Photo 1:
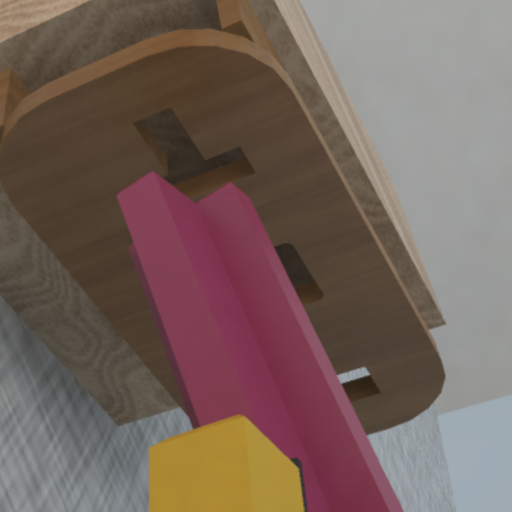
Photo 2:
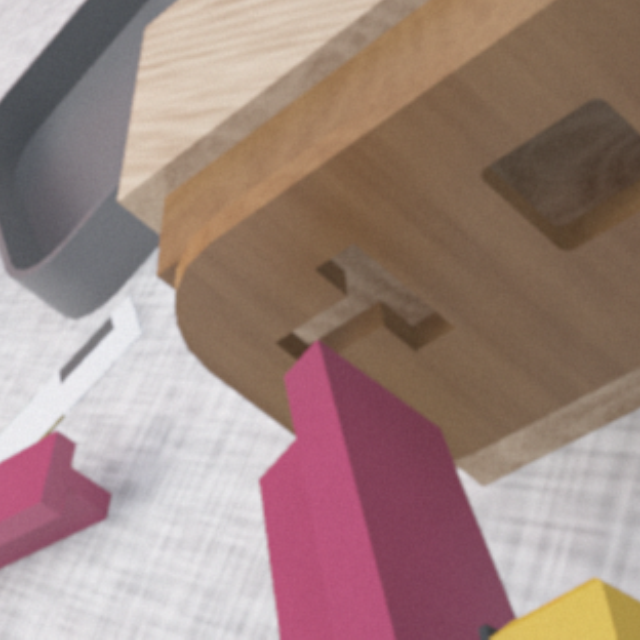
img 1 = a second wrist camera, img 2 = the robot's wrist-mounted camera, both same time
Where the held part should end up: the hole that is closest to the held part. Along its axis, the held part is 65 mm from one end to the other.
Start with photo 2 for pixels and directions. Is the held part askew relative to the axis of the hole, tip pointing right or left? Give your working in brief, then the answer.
Tip at [327, 436]
20 mm back along its center line: [357, 559]
If it were straight, that would be at [335, 609]
The difference has a component of 24.2 px right
At about 10.92 px/mm, that's 24.2 / 10.92 = 2.2 mm
Its back end leans asin(2.2 / 20) = 6° that way, so its tip points left
Final answer: Left

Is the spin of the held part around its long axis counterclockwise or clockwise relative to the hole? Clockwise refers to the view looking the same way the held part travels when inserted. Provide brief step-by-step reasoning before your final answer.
Across its tip, its midline runs from [281, 486] to [375, 385]
Matched to the hole, that would run from [275, 481] to [381, 390]
So it's rolled about 7° counterclockwise
Final answer: Counterclockwise

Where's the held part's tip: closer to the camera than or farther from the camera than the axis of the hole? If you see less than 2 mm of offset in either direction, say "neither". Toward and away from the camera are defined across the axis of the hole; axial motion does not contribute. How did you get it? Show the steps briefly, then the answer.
Photo 2: tip at [327, 436], hole at [347, 322]
Photo 1: tip at [166, 204], hole at [178, 155]
Let g be the gap along the axis, d the offset away from photo 2's camera, and s the offset to the right in photo 2
s ≈ -2.9 mm
In photo 2 it looks 11.9 mm out along the axis: 0.72 g + 0.7 d + 0.01 s = 11.9
In photo 1 it looks -2.2 mm across the axis (right is positive): -0.95 d - 0.3 s = -2.2
Solving: g = 13.4 mm, d = 3.2 mm
Final answer: Farther

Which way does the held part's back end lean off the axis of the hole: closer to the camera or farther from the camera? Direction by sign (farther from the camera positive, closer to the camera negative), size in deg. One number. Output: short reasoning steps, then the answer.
If it were straight, the held part would be seen about 51° from end-on
It's seen about 33° from end-on
Its back end leans 51 - 33 = 18° closer to the camera, so its tip points farther from the camera
Final answer: -18

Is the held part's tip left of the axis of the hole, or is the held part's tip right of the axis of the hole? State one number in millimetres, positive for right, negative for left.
-2.9

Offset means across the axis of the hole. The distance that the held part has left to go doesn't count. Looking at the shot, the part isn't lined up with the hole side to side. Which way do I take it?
Right
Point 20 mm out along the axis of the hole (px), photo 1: [188, 259]
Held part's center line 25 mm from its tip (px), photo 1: [239, 381]
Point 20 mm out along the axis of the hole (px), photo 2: [357, 467]
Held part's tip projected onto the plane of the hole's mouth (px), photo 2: [323, 342]
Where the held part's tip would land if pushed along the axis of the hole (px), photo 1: [161, 137]

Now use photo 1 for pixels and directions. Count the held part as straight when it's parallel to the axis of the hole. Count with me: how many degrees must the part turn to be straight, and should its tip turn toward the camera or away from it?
12 degrees, away from the camera.

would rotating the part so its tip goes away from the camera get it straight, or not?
yes

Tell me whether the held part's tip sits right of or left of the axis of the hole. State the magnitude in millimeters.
Left, 2.2 mm

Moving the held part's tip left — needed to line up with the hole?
No
